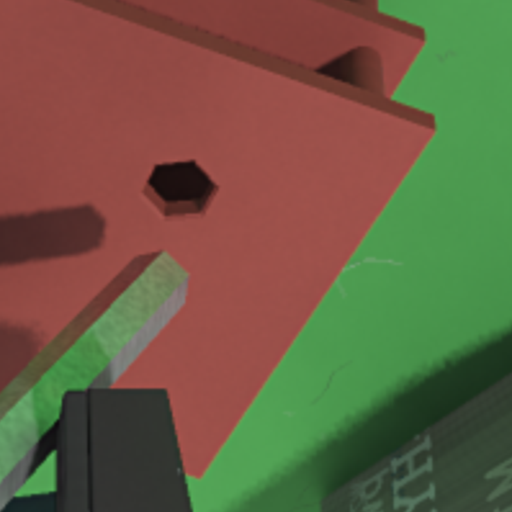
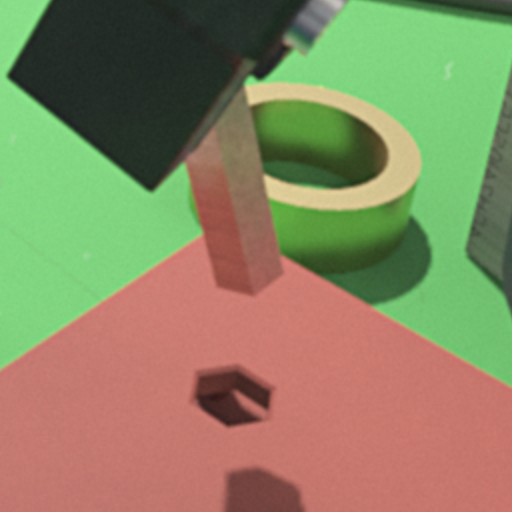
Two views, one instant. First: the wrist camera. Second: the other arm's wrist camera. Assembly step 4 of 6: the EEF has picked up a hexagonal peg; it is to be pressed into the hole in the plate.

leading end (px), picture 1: [161, 278]
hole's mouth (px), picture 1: [178, 191]
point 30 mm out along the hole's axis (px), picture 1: [161, 368]
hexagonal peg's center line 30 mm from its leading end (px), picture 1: [27, 420]
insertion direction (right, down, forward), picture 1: [0.16, -0.74, 0.66]
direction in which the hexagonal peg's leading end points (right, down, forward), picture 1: [0.51, -0.54, 0.67]
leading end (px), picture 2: [247, 266]
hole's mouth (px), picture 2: [233, 395]
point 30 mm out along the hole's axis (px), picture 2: [277, 147]
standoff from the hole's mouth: 17 mm
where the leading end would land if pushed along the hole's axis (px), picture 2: [224, 398]
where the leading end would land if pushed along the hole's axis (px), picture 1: [170, 186]

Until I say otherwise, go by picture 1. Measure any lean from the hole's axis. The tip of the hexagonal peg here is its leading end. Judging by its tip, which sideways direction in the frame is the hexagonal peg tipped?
Right

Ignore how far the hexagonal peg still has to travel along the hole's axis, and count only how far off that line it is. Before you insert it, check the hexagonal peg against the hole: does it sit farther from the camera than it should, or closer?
Closer

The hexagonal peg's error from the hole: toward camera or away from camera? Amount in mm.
Toward camera, 1 mm.

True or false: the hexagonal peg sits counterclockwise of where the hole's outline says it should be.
True.

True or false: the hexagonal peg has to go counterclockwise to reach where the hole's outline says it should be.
False.

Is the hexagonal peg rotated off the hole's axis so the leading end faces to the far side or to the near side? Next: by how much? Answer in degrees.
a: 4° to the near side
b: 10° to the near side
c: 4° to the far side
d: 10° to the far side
d

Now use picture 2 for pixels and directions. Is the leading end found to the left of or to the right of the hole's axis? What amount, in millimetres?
left, 1 mm

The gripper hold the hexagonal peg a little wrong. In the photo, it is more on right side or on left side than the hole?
Left side
